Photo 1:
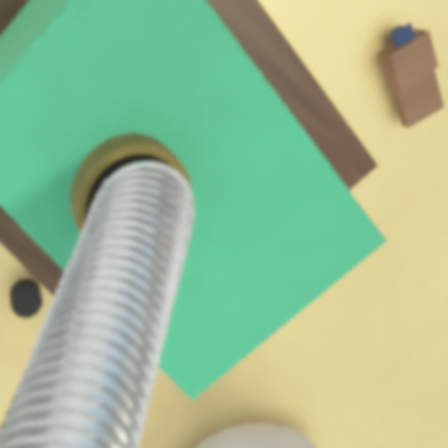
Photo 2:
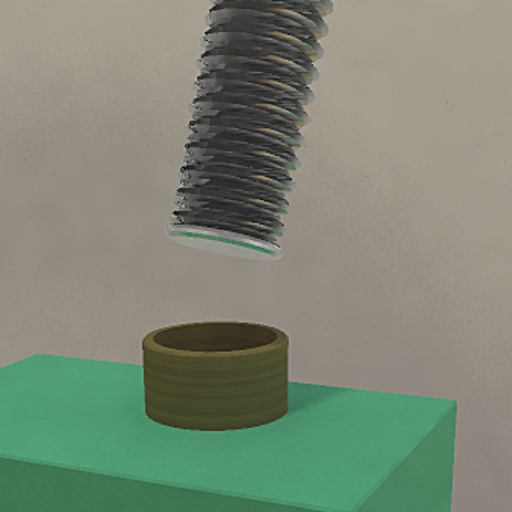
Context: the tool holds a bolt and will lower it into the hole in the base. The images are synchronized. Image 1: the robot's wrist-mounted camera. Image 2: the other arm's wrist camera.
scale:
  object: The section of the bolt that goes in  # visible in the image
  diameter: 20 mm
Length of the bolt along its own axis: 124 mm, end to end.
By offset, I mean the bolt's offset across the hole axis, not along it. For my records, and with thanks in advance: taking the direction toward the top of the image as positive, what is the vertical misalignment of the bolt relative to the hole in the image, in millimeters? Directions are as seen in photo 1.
+3.0 mm
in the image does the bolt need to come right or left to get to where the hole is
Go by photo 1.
right
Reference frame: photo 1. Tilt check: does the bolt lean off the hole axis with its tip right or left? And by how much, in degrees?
16 degrees right
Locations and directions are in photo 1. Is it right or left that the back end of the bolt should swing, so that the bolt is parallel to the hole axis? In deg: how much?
16 degrees right
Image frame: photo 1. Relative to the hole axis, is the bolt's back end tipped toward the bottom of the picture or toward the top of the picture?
down
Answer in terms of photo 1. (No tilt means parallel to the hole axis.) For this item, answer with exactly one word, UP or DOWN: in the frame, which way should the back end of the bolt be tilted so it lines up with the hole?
UP
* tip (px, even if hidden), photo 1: [144, 210]
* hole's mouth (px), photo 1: [133, 207]
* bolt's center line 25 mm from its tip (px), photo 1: [124, 269]
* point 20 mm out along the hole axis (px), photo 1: [150, 232]
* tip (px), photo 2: [222, 248]
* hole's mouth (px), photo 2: [215, 336]
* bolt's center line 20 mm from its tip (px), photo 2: [247, 124]
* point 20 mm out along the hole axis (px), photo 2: [212, 216]
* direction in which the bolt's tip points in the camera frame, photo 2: [-0.19, 0.98, 0.07]
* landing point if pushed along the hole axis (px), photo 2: [224, 340]
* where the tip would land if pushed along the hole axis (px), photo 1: [132, 192]
